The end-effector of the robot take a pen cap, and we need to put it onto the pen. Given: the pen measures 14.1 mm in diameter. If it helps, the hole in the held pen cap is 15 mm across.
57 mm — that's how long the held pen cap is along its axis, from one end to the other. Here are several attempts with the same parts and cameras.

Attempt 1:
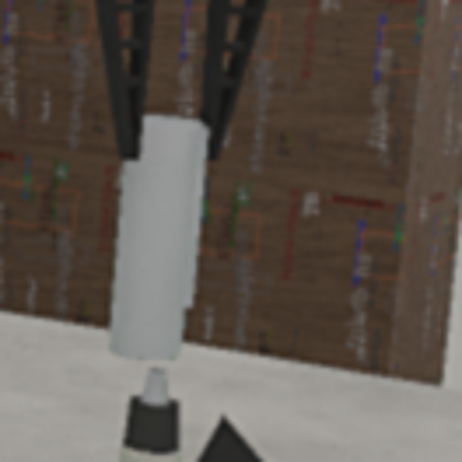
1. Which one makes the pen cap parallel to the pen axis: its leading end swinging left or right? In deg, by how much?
0°
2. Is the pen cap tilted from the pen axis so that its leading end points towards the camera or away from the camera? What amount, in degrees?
0°
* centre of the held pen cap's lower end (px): (144,353)

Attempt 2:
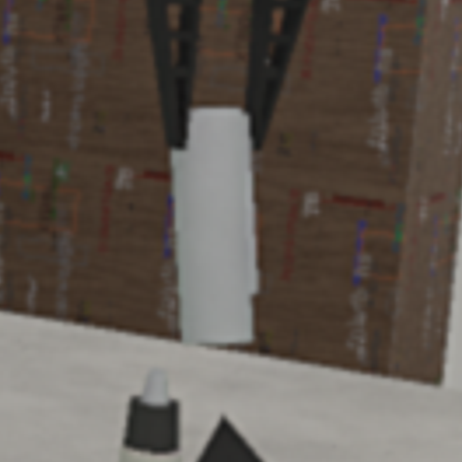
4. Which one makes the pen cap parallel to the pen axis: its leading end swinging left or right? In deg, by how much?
left, 8°
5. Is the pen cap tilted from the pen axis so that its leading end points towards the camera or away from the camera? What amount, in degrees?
towards, 8°
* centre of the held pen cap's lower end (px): (217,342)

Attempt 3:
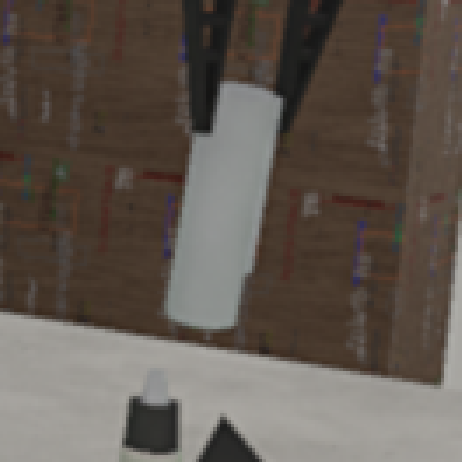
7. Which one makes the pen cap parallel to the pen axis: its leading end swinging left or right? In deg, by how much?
right, 4°
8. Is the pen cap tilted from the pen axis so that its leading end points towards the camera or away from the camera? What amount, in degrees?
away, 8°
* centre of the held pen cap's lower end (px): (200,316)
